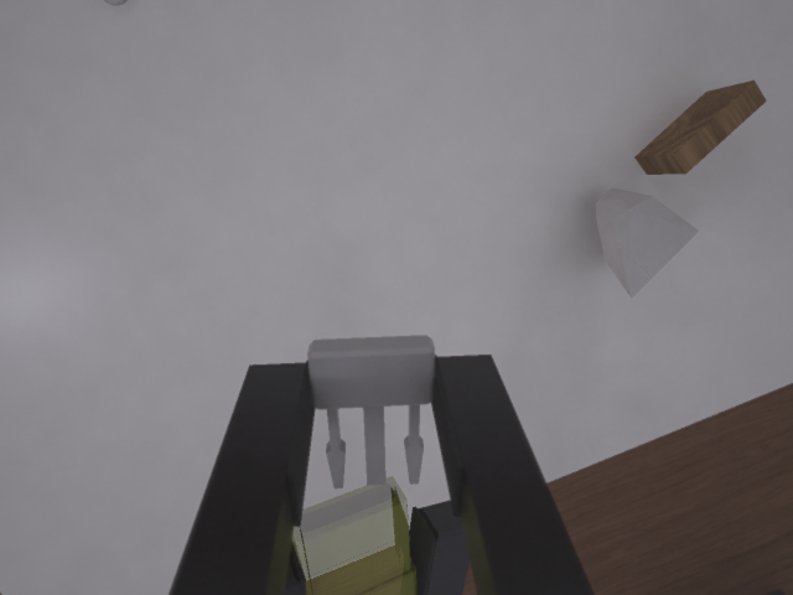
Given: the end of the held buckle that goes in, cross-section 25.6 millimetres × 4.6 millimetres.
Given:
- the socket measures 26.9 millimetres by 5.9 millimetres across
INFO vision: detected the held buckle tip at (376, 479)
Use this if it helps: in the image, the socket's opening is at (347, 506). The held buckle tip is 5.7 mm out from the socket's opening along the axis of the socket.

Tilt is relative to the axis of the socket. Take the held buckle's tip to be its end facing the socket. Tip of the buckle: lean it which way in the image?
Right

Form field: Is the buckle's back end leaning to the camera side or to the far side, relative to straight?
The back end leans 2° to the camera side.

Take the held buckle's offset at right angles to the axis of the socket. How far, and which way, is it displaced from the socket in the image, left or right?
8.5 mm right

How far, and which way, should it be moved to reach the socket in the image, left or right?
8.5 mm left

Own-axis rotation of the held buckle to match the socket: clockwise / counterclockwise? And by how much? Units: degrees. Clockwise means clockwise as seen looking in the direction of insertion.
21° counterclockwise

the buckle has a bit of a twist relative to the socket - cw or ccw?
cw

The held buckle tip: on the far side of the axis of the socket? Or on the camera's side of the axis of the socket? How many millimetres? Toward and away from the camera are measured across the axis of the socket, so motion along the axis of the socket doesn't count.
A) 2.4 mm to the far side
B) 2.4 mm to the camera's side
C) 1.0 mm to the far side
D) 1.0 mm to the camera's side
A

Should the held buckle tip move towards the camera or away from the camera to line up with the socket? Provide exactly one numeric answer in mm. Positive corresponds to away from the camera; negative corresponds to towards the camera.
-2.4
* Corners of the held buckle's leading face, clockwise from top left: (334, 475), (417, 471), (419, 483), (333, 488)
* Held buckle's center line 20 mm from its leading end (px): (374, 422)
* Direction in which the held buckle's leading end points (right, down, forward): [0.01, 0.90, 0.45]
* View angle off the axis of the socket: 43°
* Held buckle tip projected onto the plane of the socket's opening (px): (377, 495)
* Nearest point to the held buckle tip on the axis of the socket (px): (345, 491)
